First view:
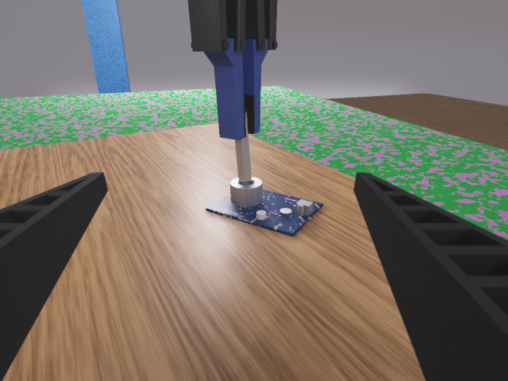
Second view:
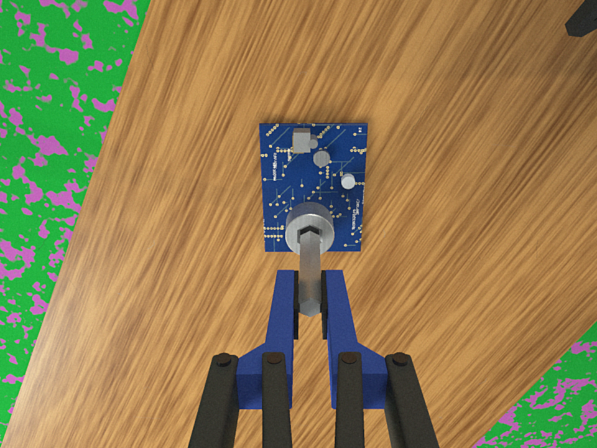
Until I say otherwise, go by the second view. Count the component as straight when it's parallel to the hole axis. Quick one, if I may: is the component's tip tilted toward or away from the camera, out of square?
Toward
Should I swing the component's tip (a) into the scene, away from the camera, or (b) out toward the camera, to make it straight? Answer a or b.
a
